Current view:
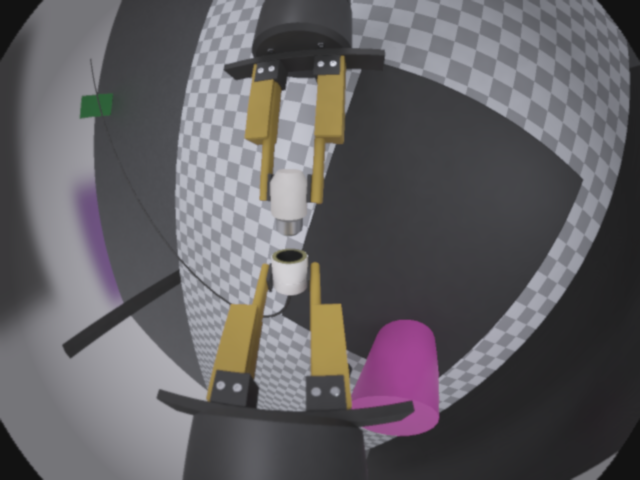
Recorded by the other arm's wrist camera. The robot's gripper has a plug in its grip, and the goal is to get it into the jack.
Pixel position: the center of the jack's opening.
(289, 255)
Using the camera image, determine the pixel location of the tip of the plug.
(289, 232)
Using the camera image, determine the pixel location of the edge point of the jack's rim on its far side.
(289, 250)
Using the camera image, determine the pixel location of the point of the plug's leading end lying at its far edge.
(289, 228)
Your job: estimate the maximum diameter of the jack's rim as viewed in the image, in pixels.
27 px
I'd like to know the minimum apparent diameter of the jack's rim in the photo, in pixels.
12 px
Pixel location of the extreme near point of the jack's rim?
(289, 262)
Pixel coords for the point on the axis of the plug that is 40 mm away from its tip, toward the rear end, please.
(289, 173)
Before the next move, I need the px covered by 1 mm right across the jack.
1.5
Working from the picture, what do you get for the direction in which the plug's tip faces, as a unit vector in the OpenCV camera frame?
[-0.05, 0.88, 0.47]
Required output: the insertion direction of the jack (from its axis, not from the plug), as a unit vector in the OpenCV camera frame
[-0.03, 0.92, 0.38]
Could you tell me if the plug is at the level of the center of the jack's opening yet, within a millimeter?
No
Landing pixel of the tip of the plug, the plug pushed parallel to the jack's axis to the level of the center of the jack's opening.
(289, 251)
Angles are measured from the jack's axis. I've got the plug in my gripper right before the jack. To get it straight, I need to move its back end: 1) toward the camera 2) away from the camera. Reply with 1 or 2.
2
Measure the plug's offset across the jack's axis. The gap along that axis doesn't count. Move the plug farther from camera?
No
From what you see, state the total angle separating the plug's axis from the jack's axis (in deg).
5 degrees
